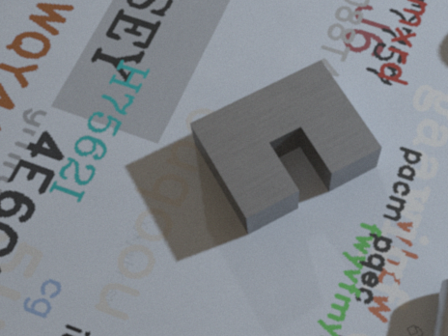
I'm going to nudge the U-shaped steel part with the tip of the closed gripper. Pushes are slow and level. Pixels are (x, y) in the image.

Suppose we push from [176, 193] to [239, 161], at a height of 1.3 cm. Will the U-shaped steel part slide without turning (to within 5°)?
Yes.

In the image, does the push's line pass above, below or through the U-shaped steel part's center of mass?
Through it

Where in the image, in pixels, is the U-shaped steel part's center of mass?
[283, 142]

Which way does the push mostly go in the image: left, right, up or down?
right
